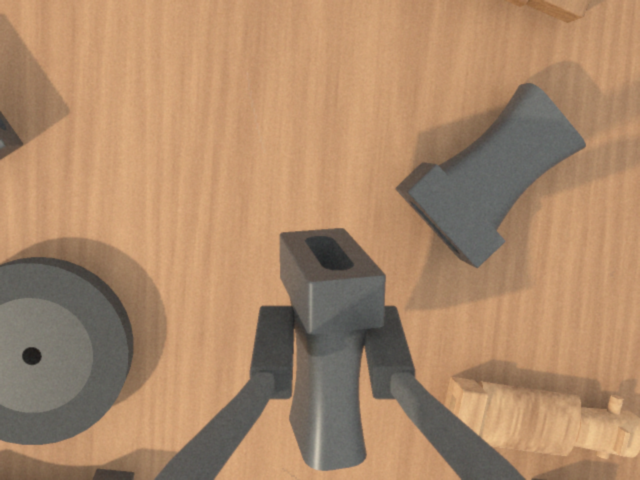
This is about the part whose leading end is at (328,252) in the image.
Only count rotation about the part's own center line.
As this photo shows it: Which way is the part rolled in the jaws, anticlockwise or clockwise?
anticlockwise
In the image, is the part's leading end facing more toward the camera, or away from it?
toward
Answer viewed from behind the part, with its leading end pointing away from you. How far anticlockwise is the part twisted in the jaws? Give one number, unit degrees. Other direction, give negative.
-13
